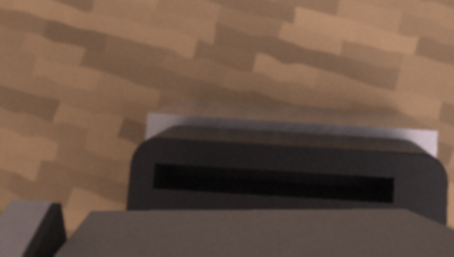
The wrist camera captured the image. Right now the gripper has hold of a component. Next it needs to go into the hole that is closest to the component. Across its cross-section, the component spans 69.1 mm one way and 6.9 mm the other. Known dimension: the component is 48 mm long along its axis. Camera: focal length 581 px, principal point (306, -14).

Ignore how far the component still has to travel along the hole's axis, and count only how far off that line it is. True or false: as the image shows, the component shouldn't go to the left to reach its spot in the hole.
True
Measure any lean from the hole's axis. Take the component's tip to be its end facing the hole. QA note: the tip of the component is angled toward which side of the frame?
Left
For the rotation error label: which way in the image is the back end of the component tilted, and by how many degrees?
Right, 12°
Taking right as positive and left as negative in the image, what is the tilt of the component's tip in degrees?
-12°
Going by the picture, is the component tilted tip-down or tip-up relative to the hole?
tip-down
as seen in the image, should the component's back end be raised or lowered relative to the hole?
it should be lowered.
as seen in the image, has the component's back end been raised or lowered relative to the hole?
it's been raised.
